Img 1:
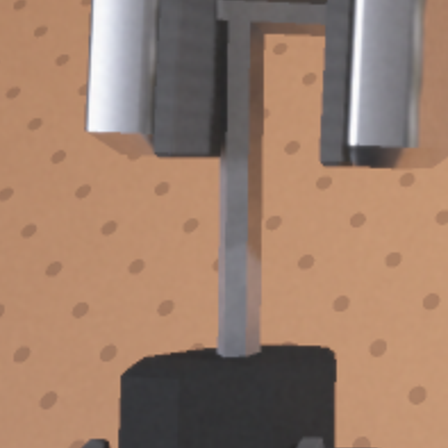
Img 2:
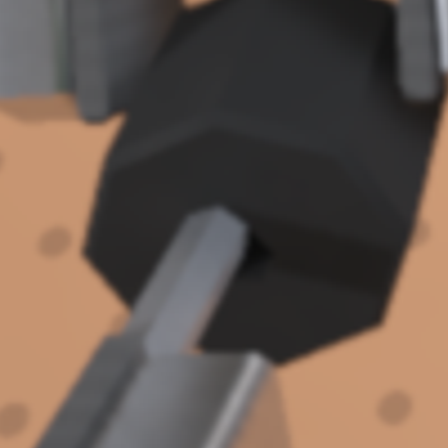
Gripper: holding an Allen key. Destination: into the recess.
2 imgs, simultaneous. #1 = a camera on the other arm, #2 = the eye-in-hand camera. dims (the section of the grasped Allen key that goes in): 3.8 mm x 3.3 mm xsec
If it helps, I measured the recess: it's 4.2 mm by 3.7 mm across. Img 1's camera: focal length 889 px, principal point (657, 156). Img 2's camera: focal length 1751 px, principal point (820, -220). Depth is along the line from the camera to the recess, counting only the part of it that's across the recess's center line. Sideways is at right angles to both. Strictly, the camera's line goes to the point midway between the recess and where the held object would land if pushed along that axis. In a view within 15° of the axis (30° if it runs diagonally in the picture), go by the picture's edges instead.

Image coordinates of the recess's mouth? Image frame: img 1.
(240, 355)
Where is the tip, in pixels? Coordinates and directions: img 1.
(239, 354)
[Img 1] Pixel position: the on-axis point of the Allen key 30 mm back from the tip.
(243, 42)
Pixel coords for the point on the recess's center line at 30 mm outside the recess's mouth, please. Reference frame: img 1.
(248, 55)
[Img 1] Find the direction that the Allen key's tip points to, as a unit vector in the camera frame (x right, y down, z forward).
[-0.02, 1.00, 0.02]
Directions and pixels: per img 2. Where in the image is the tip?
(216, 232)
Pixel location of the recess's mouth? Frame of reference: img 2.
(239, 256)
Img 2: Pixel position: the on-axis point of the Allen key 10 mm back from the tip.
(156, 342)
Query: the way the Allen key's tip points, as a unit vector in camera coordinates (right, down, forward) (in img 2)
[0.00, -0.34, 0.94]
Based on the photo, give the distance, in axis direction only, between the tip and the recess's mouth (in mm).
0 mm
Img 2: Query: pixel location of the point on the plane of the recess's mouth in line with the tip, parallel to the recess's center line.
(218, 228)
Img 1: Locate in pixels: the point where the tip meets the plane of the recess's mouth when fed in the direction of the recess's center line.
(238, 358)
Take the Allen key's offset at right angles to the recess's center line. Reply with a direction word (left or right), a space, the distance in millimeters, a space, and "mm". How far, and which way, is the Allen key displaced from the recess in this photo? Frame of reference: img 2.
left 2 mm
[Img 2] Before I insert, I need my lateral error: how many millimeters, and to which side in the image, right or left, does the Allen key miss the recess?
2 mm, left
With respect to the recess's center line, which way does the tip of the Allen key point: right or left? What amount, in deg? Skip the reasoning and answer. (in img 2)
Right, 5°
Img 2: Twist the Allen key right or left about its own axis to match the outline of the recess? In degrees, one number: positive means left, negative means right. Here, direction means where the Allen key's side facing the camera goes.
-15
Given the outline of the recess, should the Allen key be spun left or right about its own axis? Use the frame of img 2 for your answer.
Right
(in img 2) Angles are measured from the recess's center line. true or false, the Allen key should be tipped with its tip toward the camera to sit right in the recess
true
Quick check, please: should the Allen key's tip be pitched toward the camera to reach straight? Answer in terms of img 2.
Yes
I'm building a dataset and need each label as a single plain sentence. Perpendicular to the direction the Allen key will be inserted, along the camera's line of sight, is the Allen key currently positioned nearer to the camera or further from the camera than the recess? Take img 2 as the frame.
It is positioned nearer to the camera.
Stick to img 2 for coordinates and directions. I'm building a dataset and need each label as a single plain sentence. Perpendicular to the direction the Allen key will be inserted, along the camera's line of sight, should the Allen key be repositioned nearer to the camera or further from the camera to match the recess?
It should be repositioned further from the camera.
